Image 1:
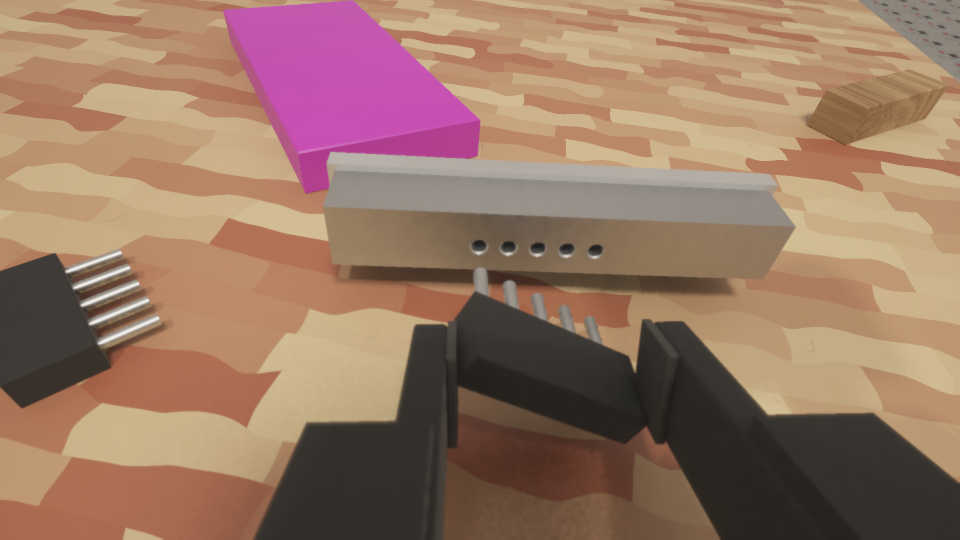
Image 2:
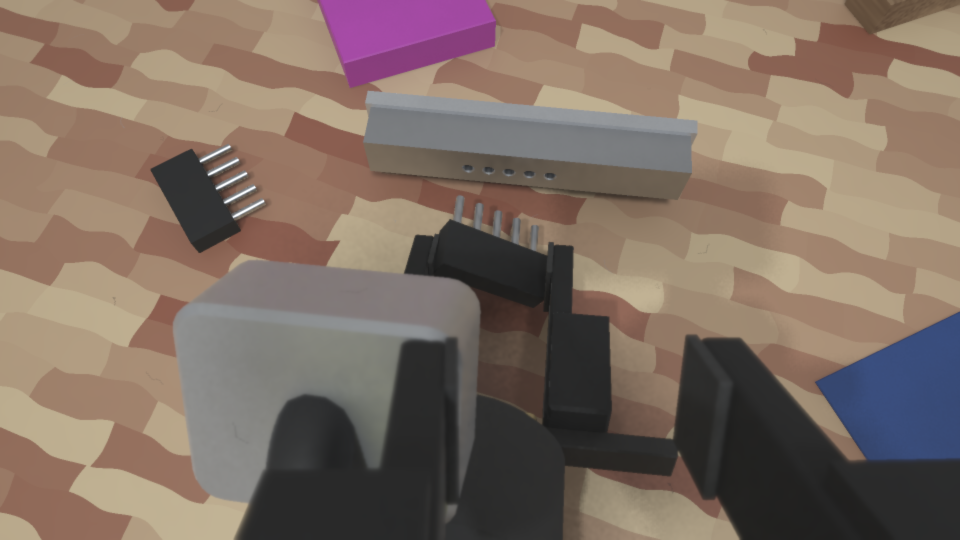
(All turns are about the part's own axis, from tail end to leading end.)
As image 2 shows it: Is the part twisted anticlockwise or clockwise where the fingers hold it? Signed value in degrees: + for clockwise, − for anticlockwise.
29

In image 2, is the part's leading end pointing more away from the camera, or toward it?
Away

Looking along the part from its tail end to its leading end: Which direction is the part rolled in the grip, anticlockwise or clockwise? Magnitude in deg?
29 degrees clockwise

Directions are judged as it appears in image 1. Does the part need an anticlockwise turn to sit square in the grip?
Yes

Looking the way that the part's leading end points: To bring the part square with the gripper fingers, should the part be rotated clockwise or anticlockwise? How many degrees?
29 degrees anticlockwise
